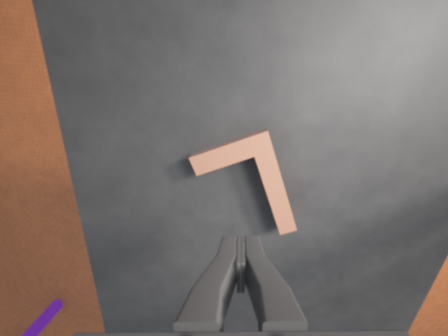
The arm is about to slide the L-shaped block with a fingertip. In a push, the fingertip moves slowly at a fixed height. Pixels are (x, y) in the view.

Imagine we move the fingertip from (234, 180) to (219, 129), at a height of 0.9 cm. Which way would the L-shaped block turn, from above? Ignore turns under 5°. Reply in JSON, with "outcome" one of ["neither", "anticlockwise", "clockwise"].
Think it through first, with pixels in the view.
In the view, it goes mostly up.
The center of mass is at (256, 174).
The push's line passes left of the center of mass.
Pushing up, left of the center of mass, turns it clockwise.
Answer: {"outcome": "clockwise"}
